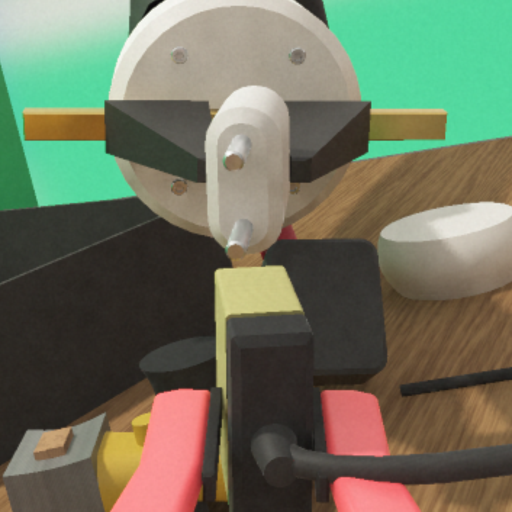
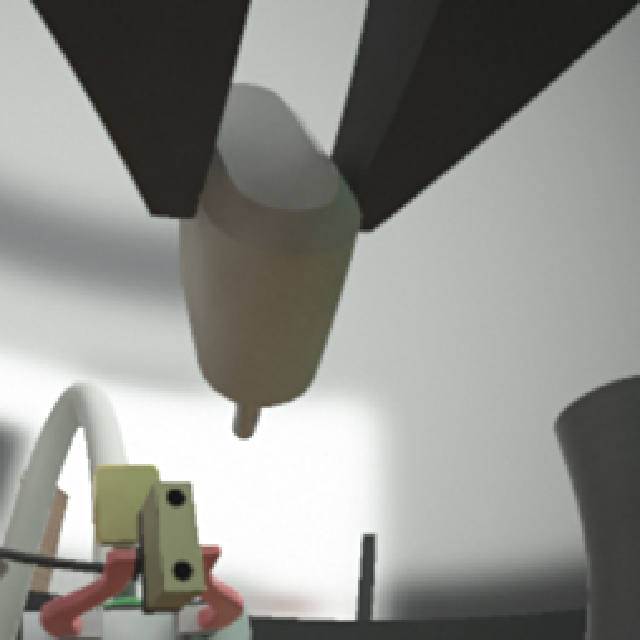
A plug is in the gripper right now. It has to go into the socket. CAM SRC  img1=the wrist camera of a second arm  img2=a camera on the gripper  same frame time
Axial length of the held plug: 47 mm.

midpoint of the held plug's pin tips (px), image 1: (234, 207)
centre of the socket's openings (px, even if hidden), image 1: (250, 357)
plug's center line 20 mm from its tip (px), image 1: (245, 180)
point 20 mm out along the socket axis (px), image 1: (236, 303)
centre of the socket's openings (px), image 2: (179, 533)
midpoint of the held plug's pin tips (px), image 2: (233, 382)
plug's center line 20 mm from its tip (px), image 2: (245, 300)
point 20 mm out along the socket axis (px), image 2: (204, 499)
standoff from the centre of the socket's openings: 51.6 mm
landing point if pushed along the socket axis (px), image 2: (164, 506)
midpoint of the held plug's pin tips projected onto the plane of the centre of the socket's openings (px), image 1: (270, 312)

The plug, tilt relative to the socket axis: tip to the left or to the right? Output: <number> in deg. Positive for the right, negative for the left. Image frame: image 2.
13.0

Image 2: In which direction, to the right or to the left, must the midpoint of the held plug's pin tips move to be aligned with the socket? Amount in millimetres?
2.9 mm right

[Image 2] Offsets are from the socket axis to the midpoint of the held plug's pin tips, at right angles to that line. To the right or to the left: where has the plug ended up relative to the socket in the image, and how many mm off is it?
To the left, 2.9 mm

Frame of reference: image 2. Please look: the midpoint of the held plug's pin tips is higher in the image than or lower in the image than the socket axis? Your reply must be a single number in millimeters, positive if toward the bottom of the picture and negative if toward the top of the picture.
-7.2

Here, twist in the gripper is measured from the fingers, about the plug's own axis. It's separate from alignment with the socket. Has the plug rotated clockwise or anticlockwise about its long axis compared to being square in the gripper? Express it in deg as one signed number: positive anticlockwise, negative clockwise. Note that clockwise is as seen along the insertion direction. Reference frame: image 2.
-2.5
